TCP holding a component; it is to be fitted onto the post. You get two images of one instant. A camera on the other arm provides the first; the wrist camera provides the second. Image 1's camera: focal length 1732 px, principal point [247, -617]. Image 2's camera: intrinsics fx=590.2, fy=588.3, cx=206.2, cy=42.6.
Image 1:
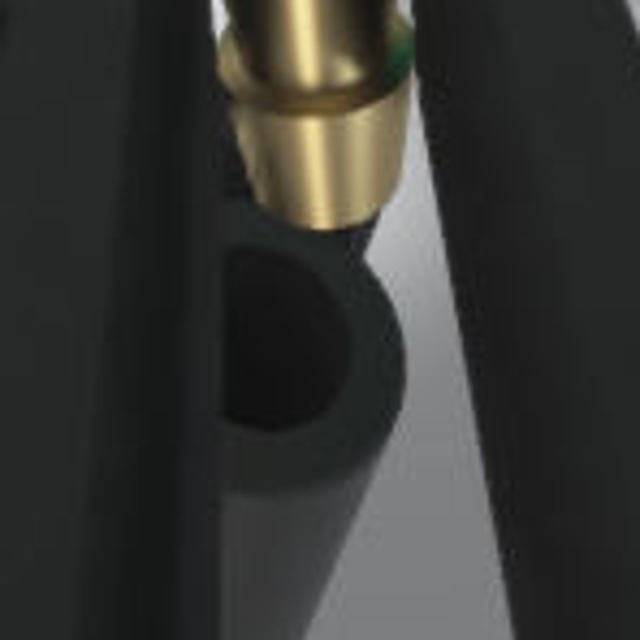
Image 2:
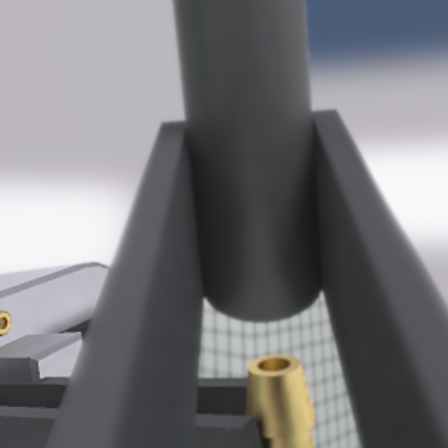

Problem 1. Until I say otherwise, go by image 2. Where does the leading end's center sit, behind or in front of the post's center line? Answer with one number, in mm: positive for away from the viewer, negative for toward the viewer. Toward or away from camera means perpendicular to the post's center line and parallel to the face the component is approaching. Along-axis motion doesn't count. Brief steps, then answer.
Image 2: leading end at [262, 285], post at [274, 364]
Image 1: leading end at [258, 333], post at [325, 169]
Let g be the gap along the axis, d the offset away from image 2's camera, and s the offset to the right in image 2
s ≈ -0.3 mm
In image 2 it looks 8.7 mm out along the axis: 0.94 g + 0.35 d = 8.7
In image 1 it looks -3.8 mm across the axis (right is positive): 0.88 d + 0.48 s = -3.8
Solving: g = 10.8 mm, d = -4.2 mm
Answer: -4.2

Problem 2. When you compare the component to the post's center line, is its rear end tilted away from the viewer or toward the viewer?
Toward

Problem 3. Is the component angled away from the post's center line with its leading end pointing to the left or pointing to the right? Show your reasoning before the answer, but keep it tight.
Leading end at [262, 285]
30 mm back along its center line: [242, 49]
If it were straight, that would be at [233, 47]
The difference has a component of 7.8 px to the right
At about 8.18 px/mm, that's 7.8 / 8.18 = 1.0 mm
Its rear end leans asin(1.0 / 30) = 2° that way, so its leading end points to the left
Answer: Left

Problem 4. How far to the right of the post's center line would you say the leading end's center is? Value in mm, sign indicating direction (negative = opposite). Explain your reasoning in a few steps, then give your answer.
Leading end at [262, 285], post at [274, 364]
Gap along the axis ≈ 10.9 mm
Pushed straight on, it lands at [273, 378]
Its miss has a component of 2.5 px to the left
Scale that way ≈ 8.05 px/mm
Offset = 2.5 / 8.05 = 0.3 mm
Answer: -0.3
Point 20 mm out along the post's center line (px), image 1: [354, 505]
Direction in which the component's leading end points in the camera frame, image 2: [0.09, 0.98, 0.19]
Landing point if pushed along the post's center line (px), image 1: [239, 148]
